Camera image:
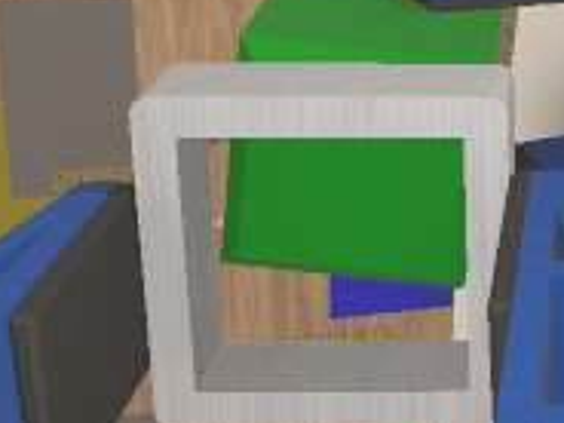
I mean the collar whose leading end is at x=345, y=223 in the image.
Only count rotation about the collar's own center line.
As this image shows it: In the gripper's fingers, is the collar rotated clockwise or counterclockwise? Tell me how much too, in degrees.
Clockwise, 1°
